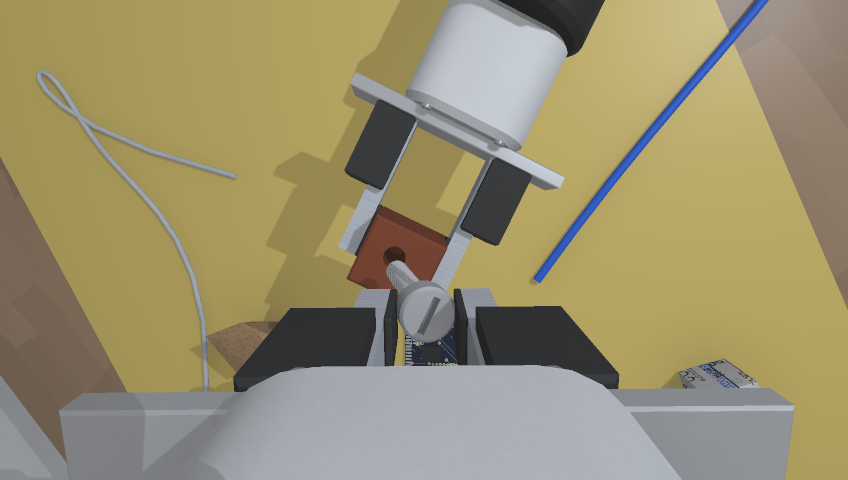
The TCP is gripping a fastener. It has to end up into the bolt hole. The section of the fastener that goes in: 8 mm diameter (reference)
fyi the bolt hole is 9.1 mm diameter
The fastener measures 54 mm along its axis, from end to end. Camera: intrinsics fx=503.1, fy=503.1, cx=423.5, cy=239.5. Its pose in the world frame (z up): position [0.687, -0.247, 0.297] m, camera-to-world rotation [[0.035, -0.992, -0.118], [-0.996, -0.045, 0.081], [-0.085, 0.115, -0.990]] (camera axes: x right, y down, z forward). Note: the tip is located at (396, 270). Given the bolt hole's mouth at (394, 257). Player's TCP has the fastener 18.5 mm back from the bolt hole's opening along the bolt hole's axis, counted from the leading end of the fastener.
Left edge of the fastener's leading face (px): (386, 271)
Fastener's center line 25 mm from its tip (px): (409, 287)
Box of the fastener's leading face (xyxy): [386, 260, 407, 281]
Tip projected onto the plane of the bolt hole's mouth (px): (399, 260)
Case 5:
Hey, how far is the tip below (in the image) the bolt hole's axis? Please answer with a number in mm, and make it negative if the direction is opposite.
1.2
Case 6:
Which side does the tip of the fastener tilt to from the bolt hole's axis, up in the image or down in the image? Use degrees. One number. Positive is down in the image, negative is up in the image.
0
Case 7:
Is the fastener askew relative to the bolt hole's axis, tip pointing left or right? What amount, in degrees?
12 deg left
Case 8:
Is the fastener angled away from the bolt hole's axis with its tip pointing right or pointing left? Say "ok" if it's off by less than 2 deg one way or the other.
Left
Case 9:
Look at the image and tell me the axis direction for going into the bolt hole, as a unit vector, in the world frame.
[0.04, 0.09, -1.00]
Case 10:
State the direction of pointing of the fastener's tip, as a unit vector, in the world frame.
[0.03, 0.29, -0.96]
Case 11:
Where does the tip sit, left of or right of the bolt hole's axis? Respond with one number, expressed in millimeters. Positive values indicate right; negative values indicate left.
2.0
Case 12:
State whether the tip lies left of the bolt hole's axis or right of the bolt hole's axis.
Right
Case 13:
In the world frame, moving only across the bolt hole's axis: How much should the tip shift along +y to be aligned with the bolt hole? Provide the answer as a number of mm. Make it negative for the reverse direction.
2.0
